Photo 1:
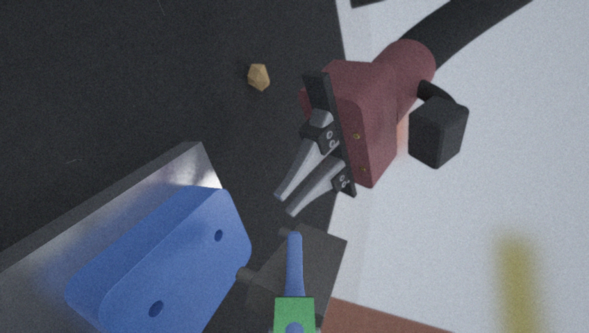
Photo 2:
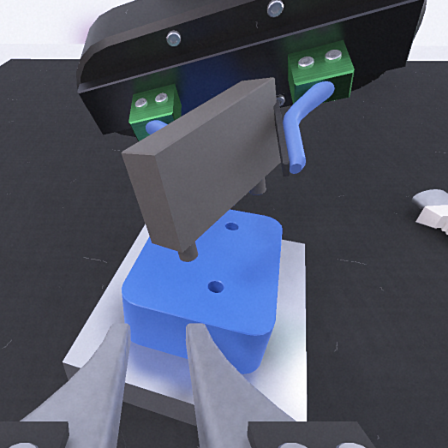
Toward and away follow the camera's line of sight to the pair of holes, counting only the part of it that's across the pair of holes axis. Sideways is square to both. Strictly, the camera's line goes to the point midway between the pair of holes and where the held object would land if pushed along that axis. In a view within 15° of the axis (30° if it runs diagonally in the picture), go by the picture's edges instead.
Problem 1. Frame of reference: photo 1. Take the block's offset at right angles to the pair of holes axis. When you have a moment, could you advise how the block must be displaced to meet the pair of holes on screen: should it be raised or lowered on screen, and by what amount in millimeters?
Lowered, 16.5 mm
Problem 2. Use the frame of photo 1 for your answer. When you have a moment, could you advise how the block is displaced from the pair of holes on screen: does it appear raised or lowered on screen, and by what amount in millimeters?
Raised, 16.5 mm
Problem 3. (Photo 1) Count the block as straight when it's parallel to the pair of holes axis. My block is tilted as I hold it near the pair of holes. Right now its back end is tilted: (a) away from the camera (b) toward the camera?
a
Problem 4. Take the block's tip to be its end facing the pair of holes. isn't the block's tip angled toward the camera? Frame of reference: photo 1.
yes
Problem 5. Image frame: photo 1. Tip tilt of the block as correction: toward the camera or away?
As correction, the tip should be tilted 14° away from the camera.
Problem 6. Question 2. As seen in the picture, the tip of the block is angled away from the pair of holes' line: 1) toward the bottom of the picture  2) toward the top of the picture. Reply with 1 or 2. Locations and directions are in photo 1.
2
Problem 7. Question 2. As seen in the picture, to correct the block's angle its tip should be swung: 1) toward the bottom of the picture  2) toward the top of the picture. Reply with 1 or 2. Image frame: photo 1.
1
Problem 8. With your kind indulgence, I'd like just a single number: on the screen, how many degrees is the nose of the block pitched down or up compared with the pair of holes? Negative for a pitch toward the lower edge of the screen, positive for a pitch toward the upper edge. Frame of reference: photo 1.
+8°
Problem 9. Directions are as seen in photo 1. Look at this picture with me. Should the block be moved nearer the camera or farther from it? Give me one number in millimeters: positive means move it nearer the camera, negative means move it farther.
+9.5 mm
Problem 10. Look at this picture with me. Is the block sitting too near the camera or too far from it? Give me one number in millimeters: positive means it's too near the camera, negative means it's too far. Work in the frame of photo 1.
-9.5 mm
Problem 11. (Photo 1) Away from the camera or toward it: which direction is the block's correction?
Toward the camera.
